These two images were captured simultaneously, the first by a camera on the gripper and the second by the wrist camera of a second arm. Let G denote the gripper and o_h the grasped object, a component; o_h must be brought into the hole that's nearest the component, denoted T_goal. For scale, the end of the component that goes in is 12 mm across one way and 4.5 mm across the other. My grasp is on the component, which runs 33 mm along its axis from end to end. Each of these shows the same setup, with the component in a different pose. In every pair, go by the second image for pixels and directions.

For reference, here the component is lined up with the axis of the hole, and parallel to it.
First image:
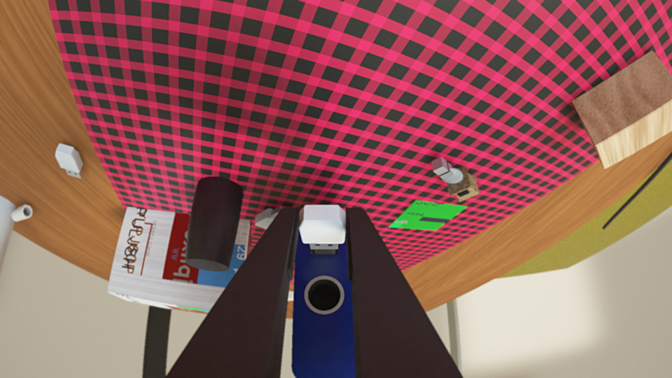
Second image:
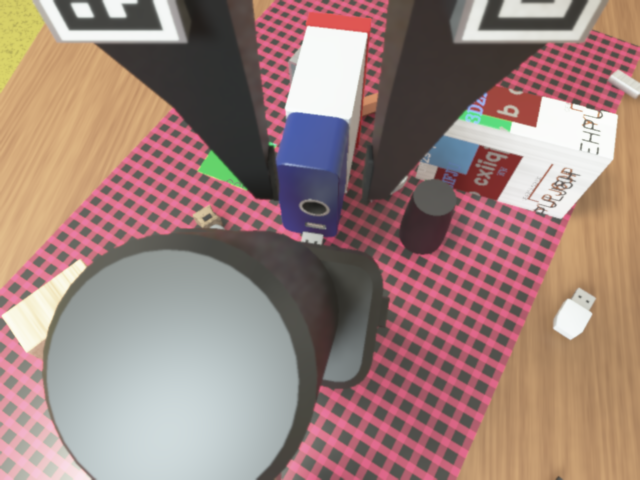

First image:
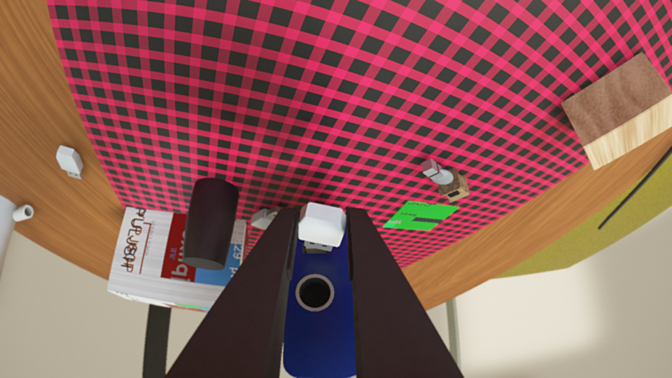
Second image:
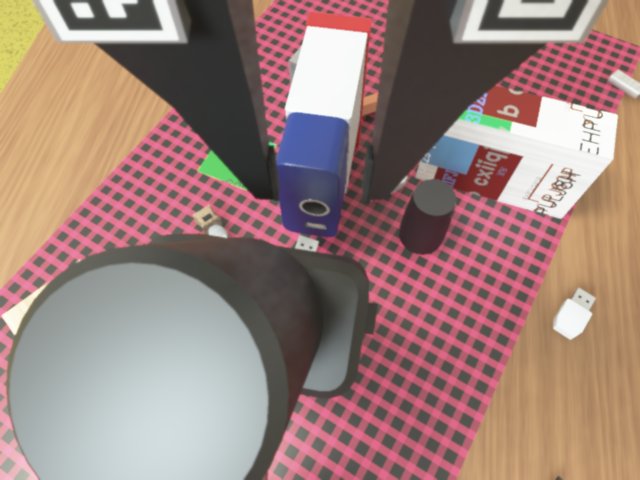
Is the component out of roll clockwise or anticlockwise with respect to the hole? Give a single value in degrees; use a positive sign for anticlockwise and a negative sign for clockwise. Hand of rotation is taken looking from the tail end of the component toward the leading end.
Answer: -10

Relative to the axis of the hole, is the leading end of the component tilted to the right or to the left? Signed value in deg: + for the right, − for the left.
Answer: 6

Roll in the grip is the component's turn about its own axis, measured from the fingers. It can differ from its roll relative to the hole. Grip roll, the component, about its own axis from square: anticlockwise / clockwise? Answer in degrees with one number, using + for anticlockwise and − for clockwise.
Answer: -10
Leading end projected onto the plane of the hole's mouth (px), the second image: [312, 224]
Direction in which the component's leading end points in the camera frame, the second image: [0.27, -0.86, 0.44]

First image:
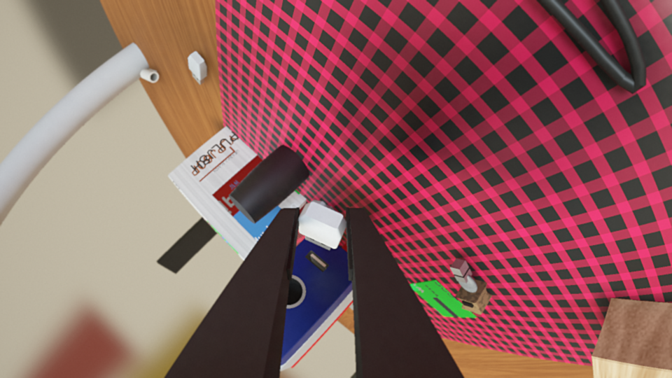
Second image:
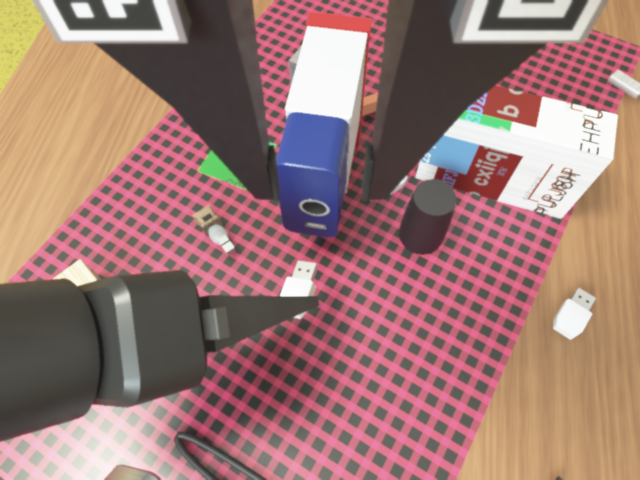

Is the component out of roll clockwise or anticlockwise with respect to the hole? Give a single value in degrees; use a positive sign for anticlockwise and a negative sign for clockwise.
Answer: 17

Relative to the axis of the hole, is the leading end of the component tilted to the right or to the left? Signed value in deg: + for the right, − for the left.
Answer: 7

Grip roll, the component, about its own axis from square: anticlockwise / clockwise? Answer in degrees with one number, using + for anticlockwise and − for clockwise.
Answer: -24
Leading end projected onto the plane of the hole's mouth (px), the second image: [315, 228]
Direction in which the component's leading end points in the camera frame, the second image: [0.30, -0.85, 0.43]

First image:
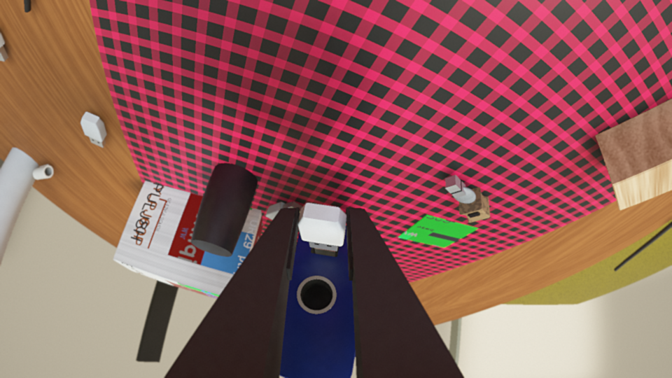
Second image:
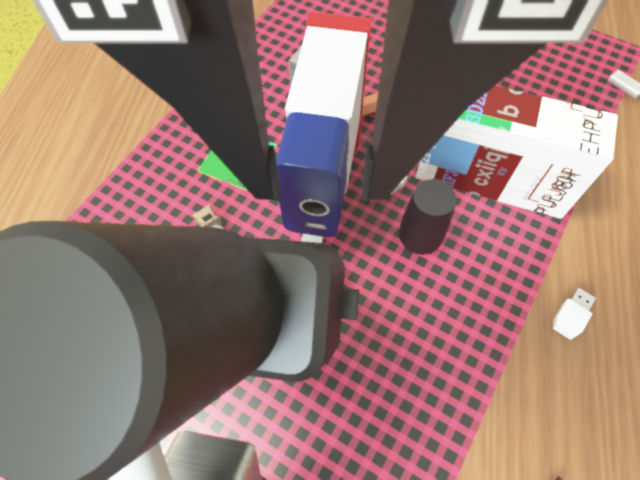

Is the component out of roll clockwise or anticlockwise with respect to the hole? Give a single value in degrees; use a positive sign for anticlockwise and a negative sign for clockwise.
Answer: 0

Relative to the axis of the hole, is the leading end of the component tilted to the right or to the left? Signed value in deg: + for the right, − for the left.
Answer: 0

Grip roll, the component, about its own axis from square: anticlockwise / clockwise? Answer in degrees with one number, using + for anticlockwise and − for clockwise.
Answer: -9
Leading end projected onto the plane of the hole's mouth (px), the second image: [315, 225]
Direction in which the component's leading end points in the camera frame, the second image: [0.17, -0.88, 0.45]

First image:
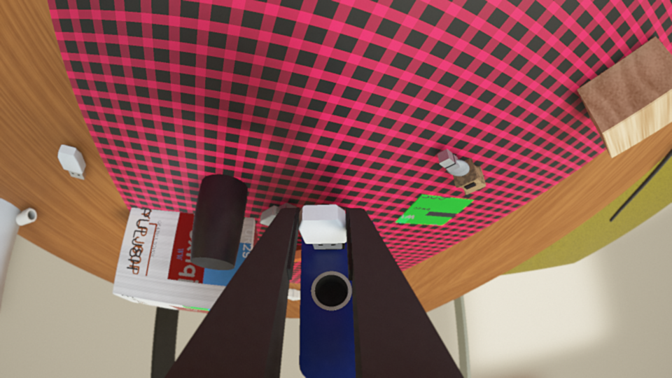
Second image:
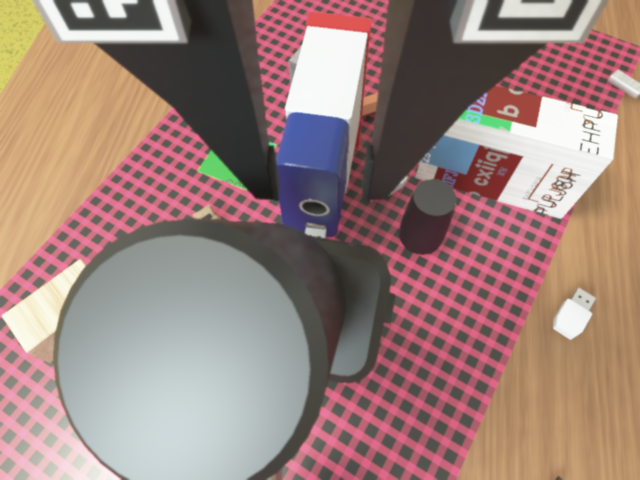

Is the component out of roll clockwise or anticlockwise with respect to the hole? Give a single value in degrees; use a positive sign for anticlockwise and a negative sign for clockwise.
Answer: -1

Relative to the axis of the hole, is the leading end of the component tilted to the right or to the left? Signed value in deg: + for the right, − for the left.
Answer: -2

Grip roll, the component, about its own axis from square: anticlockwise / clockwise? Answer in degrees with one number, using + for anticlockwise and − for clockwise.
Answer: 0
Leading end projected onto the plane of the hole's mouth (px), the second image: [317, 225]
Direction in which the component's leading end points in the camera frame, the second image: [0.13, -0.88, 0.45]
